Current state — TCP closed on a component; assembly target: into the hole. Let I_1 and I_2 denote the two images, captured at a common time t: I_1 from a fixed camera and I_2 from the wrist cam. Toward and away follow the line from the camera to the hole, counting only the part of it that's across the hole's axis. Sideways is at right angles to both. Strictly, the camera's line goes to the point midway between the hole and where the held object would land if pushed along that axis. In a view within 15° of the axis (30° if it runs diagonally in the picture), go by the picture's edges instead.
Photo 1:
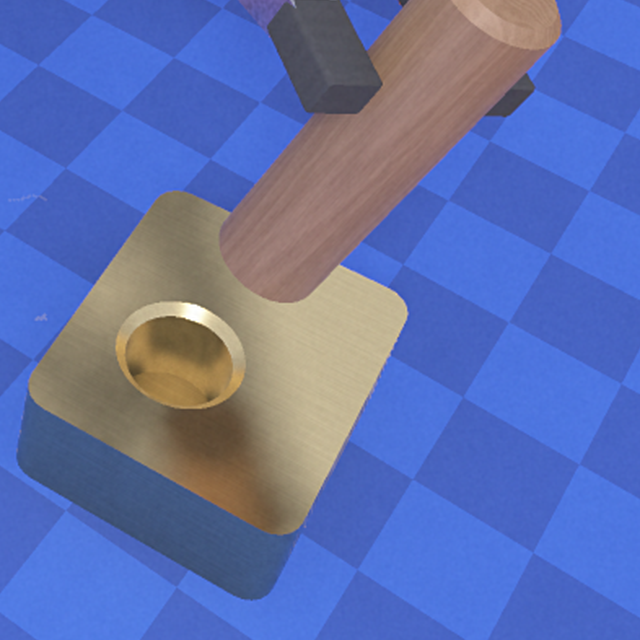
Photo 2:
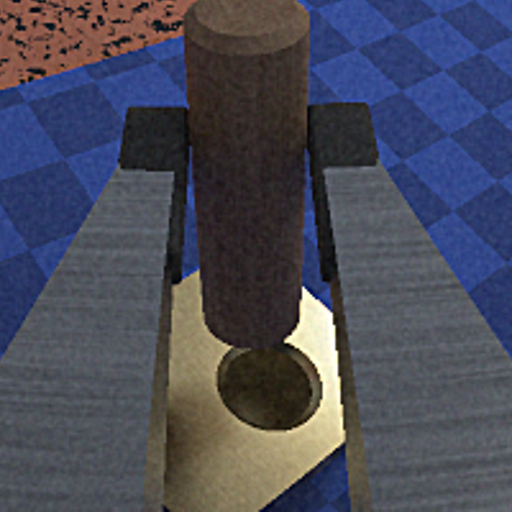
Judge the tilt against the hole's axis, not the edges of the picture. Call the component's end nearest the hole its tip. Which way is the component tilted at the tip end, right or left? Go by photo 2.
Right
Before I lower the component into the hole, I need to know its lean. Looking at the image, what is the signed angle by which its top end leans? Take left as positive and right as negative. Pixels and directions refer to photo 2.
16°
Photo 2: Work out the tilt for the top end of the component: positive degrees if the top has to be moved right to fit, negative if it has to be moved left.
+16°
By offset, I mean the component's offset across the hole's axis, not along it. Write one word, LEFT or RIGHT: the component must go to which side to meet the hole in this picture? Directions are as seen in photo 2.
RIGHT
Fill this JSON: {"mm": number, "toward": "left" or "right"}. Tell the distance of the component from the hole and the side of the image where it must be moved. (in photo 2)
{"mm": 10, "toward": "right"}
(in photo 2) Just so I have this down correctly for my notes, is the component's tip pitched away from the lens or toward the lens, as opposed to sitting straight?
Toward
